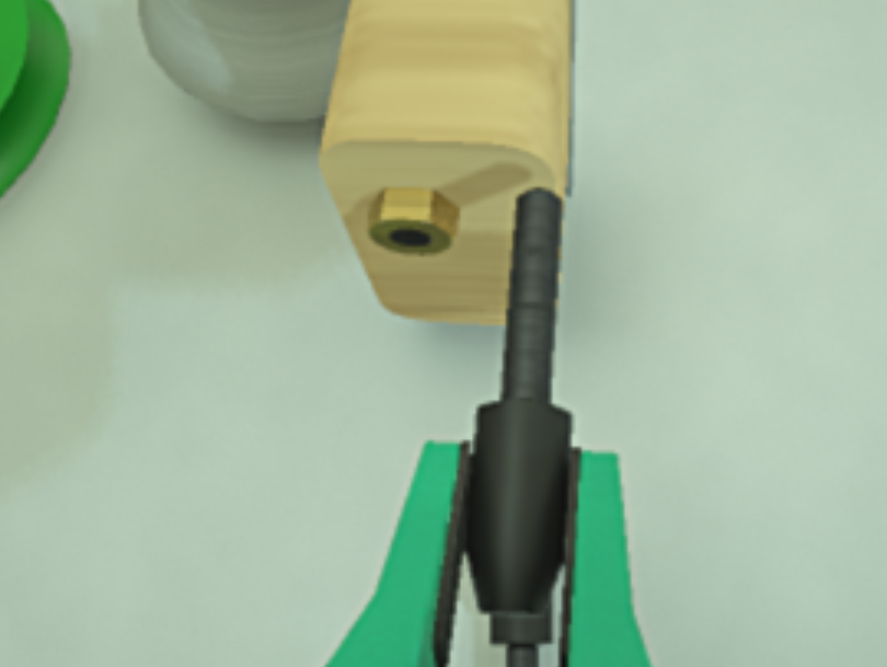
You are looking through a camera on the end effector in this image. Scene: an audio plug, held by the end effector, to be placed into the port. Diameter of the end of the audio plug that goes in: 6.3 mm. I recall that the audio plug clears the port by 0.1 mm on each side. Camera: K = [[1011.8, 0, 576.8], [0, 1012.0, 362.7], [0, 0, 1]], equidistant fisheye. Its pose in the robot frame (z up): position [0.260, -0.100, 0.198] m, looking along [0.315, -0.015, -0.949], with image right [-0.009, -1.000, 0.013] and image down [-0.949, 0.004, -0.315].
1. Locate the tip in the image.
(540, 195)
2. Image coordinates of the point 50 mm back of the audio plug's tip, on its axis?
(513, 577)
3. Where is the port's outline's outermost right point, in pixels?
(432, 239)
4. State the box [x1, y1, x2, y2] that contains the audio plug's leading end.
[523, 187, 556, 203]
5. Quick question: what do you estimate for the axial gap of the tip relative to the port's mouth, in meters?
0.0002 m
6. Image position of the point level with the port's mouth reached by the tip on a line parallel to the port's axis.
(540, 194)
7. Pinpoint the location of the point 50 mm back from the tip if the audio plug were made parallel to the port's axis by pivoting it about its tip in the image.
(511, 576)
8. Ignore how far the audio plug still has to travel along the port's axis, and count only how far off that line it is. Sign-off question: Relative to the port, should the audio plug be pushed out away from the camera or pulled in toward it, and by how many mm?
Out away from the camera, 18.0 mm
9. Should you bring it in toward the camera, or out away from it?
Out away from it
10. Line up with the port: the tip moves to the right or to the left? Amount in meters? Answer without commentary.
left, 0.0174 m
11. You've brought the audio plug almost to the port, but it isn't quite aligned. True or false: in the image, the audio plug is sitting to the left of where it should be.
False
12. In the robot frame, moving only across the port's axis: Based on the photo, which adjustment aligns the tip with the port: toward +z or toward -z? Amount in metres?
-z, 0.0156 m
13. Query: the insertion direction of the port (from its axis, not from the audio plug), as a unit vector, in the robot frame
[1.00, -0.07, 0.00]
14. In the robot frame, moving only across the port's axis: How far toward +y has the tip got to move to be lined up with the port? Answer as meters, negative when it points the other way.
0.0196
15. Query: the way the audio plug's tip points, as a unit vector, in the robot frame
[1.00, -0.06, 0.00]
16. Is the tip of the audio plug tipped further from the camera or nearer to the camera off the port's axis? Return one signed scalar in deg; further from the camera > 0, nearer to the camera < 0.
0.2
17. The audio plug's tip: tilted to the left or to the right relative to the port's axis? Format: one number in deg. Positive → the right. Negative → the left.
-0.3
